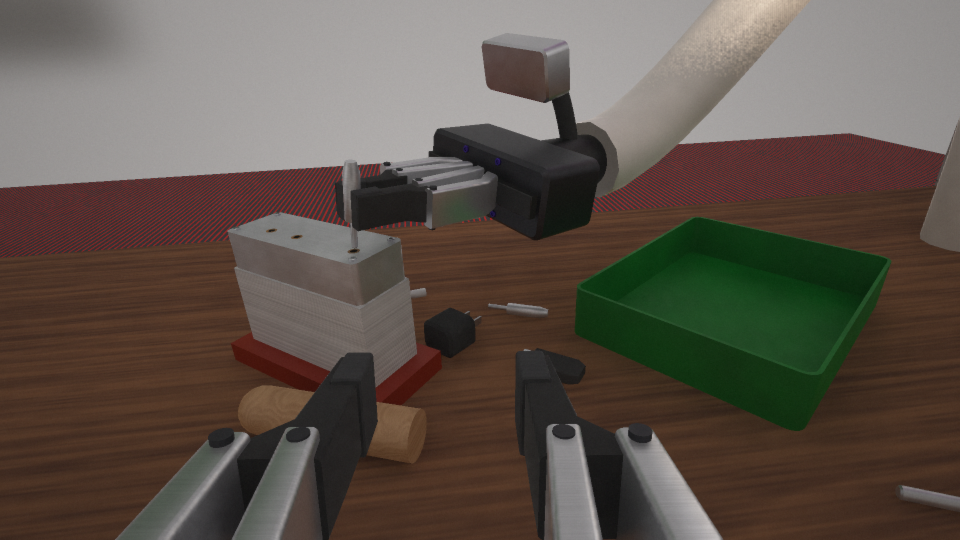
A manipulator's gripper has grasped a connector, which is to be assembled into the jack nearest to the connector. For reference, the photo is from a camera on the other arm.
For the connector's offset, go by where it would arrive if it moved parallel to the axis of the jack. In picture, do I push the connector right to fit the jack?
No
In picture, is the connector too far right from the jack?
Yes
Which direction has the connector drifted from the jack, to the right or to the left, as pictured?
It has drifted to the right.
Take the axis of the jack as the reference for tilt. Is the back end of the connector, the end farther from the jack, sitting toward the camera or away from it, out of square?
Toward the camera
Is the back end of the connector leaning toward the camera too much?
Yes
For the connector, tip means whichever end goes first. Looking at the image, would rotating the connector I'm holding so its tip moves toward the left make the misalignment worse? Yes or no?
Yes
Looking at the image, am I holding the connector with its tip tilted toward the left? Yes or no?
Yes
